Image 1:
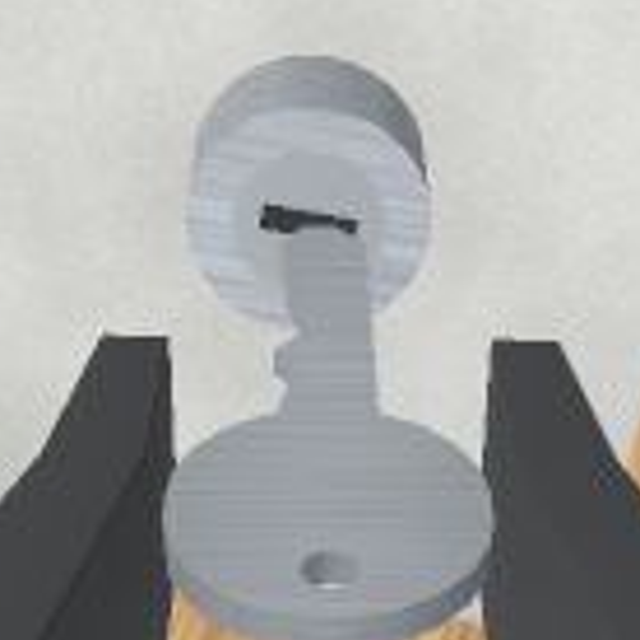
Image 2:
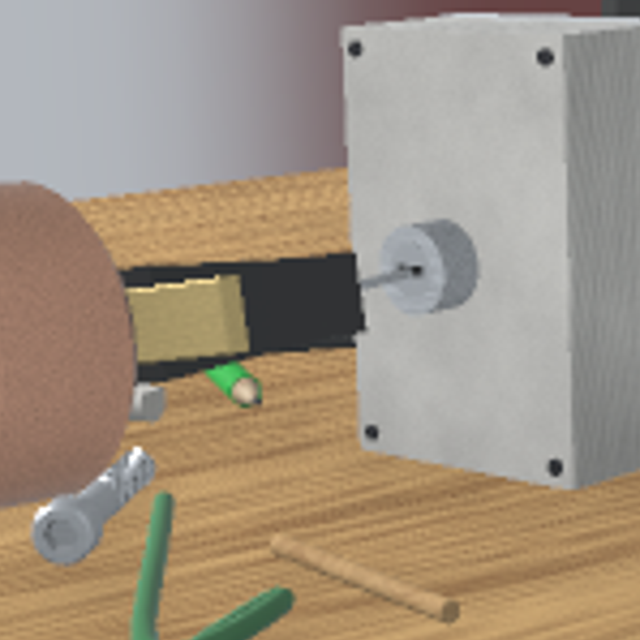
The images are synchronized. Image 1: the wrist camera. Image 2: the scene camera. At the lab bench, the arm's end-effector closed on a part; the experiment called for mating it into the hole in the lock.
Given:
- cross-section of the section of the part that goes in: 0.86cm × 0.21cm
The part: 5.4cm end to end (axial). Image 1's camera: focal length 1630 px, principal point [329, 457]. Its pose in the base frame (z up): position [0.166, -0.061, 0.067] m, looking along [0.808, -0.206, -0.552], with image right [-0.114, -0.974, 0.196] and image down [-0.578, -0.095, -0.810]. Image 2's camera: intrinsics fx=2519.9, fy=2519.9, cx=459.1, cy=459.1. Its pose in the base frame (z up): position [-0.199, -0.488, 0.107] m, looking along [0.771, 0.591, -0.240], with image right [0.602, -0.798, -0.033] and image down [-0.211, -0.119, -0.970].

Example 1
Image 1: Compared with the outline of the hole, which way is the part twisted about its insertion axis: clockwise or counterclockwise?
It's twisted counterclockwise.
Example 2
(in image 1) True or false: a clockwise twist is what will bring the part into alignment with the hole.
True
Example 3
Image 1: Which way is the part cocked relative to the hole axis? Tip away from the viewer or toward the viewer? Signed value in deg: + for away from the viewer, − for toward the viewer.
-2
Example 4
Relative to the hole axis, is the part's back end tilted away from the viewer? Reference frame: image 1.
yes
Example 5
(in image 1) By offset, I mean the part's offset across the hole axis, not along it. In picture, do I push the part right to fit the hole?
No
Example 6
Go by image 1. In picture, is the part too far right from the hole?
Yes
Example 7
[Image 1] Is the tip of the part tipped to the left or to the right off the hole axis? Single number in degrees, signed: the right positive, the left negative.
-1
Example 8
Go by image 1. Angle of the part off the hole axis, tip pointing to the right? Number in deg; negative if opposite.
-1
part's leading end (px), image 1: [318, 235]
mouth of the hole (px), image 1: [308, 224]
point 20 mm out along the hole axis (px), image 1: [308, 330]
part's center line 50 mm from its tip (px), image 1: [330, 590]
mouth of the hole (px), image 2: [411, 271]
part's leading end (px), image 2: [408, 272]
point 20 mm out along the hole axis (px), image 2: [355, 282]
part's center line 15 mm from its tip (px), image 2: [367, 283]
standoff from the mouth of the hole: 2.0 mm
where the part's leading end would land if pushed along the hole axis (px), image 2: [413, 271]
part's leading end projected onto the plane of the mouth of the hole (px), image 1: [318, 225]
